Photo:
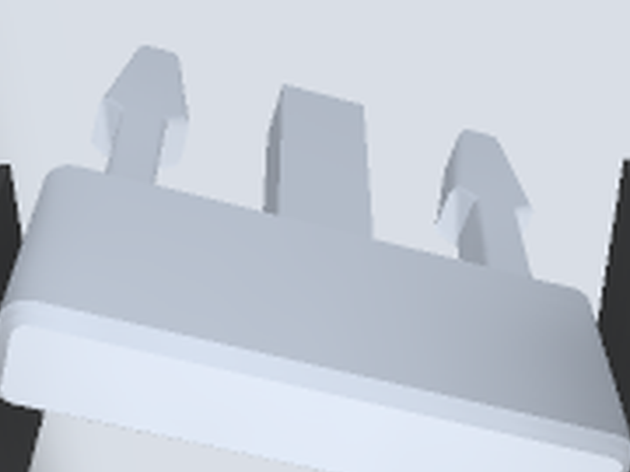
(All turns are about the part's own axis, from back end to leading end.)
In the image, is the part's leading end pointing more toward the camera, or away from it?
away

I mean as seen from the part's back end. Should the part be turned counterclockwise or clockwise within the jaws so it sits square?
counterclockwise

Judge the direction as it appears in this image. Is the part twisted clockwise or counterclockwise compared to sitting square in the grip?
clockwise
